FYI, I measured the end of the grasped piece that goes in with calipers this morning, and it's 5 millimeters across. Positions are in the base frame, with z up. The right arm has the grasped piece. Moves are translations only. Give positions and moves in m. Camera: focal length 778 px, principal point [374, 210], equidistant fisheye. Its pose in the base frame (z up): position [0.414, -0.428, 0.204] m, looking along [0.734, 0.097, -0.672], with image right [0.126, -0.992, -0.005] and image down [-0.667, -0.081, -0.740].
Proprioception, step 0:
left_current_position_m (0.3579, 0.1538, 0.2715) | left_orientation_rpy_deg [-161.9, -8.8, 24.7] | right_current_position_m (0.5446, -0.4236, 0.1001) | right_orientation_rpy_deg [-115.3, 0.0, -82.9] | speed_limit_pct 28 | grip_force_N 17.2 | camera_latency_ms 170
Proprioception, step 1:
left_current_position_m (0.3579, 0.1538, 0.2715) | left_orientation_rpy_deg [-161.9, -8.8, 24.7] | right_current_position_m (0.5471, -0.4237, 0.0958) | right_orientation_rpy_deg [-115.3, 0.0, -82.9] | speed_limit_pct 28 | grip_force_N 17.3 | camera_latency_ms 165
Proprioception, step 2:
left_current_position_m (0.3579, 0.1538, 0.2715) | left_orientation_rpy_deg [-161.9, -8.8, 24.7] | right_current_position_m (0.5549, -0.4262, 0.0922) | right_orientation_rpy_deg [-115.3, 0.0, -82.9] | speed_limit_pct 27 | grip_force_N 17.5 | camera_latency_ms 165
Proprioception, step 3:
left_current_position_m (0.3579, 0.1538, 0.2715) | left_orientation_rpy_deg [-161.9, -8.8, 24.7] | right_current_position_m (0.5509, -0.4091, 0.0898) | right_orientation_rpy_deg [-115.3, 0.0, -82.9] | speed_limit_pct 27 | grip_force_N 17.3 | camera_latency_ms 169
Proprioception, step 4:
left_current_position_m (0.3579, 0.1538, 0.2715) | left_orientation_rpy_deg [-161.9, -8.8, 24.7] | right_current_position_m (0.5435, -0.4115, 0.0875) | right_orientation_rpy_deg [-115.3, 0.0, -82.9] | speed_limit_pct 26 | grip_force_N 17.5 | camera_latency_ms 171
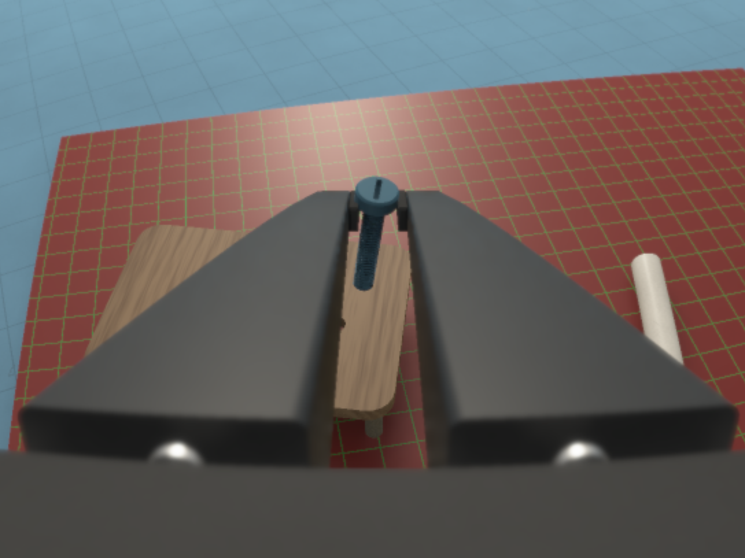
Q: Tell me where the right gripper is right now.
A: (0.5435, -0.4115, 0.0875)

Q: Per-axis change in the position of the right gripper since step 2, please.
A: (-0.0114, 0.0147, -0.0047)

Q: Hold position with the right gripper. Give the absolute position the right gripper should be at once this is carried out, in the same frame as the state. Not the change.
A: (0.5435, -0.4115, 0.0875)

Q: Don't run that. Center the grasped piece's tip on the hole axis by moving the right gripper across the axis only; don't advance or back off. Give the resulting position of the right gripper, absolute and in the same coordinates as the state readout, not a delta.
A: (0.5594, -0.4005, 0.0875)
